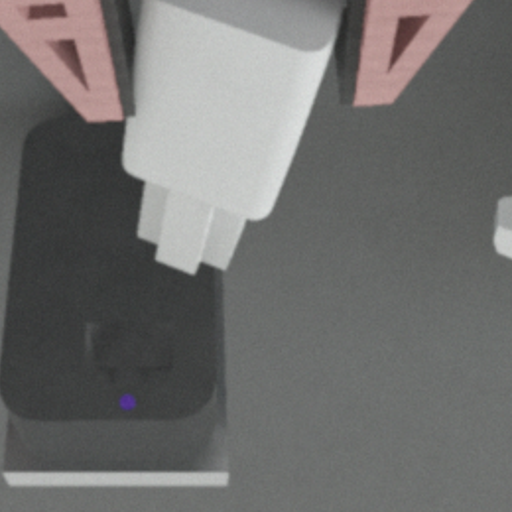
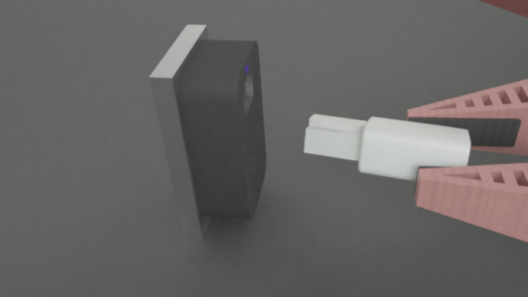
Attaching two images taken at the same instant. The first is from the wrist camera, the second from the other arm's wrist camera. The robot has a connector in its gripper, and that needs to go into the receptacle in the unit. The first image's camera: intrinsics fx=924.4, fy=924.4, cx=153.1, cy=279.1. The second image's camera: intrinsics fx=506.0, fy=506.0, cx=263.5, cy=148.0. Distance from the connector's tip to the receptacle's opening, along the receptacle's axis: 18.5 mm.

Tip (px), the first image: [190, 233]
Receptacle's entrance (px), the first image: [129, 345]
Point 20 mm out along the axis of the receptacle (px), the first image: [117, 272]
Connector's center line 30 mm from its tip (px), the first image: [230, 65]
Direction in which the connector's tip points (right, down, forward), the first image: [-0.10, 0.50, 0.86]
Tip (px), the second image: [309, 135]
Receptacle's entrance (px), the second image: [248, 96]
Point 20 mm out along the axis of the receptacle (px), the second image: [318, 99]
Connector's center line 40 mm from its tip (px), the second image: [463, 157]
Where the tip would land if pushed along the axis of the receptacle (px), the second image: [244, 131]
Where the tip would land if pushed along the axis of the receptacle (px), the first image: [191, 304]
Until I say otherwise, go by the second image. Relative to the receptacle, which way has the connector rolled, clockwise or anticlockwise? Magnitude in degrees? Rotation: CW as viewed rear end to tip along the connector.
Clockwise, 21°
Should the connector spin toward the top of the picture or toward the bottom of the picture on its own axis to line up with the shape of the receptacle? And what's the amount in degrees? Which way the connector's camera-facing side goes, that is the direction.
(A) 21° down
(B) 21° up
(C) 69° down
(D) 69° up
A
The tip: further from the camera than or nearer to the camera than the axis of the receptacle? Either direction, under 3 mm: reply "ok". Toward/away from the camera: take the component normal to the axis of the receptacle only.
Nearer
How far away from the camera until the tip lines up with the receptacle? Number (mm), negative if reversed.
3.8
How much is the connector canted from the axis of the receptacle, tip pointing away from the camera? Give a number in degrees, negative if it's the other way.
7
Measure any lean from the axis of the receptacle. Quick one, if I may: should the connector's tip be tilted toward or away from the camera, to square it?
Toward
